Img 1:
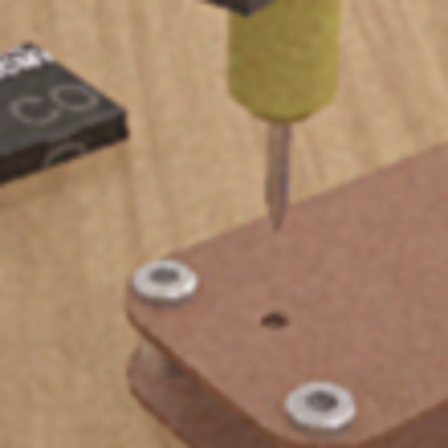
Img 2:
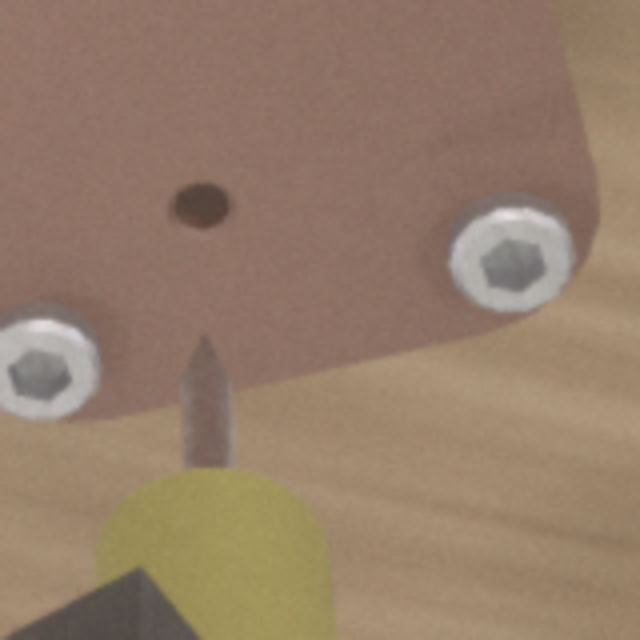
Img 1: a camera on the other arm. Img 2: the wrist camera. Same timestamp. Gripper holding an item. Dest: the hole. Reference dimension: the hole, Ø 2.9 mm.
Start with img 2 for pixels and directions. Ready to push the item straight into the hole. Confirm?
Yes. It's lined up and straight, so guide it straight in.
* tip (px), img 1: [276, 232]
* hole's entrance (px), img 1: [273, 319]
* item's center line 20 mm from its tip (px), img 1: [282, 55]
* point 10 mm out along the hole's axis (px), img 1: [276, 241]
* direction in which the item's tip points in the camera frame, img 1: [-0.05, 0.75, 0.66]
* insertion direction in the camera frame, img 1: [-0.05, 0.75, 0.66]
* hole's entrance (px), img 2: [202, 211]
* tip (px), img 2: [204, 337]
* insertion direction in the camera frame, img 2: [0.00, -0.39, 0.92]
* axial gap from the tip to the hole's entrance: 1.10 cm
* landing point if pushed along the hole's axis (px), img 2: [199, 212]
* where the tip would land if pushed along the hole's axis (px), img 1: [272, 318]
